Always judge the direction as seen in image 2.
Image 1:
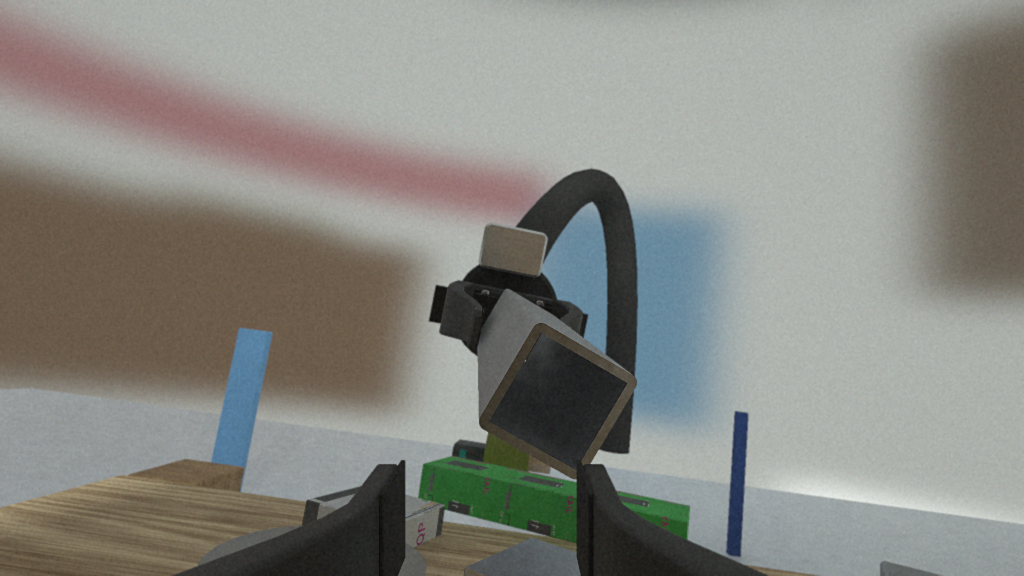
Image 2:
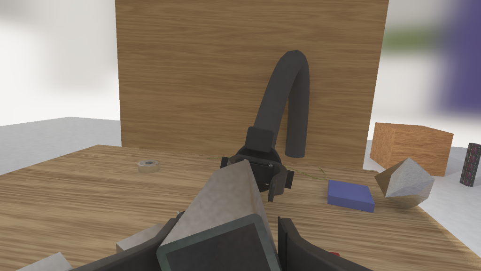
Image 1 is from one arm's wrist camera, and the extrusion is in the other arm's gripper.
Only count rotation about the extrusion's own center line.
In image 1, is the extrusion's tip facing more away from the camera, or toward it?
Toward
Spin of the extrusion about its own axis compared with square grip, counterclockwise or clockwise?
Counterclockwise
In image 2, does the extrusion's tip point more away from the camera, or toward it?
Away
